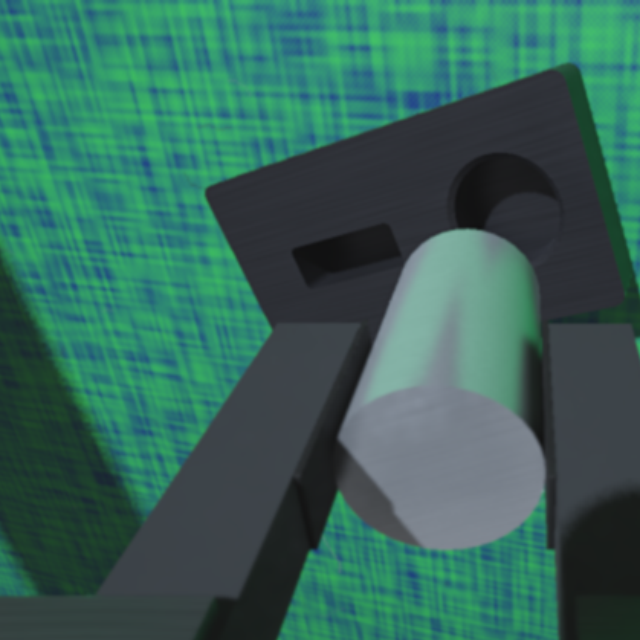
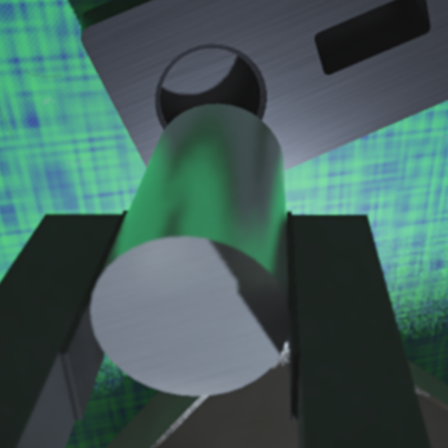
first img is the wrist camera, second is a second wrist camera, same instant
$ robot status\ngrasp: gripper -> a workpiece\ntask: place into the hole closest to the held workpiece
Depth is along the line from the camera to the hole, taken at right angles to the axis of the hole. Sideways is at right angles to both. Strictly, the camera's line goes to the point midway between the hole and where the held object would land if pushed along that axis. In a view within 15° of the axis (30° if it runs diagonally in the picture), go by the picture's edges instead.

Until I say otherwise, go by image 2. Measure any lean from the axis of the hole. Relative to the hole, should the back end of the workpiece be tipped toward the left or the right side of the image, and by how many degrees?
Toward the right side, 12.9 degrees
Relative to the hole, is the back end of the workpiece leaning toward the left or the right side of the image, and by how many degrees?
Toward the left side, 12.9 degrees
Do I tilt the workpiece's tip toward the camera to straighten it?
Yes.
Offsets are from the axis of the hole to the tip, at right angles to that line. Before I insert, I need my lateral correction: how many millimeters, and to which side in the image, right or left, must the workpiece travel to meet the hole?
5.5 mm, right
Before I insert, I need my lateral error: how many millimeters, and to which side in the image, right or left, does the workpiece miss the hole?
5.5 mm, left
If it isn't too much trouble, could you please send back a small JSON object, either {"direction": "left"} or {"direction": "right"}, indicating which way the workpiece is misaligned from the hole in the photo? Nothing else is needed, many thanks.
{"direction": "left"}
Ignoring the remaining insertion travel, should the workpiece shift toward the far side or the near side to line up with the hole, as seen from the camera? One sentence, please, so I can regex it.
It should shift toward the far side.
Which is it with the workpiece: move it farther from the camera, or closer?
Move it farther from the camera, 5.0 mm.
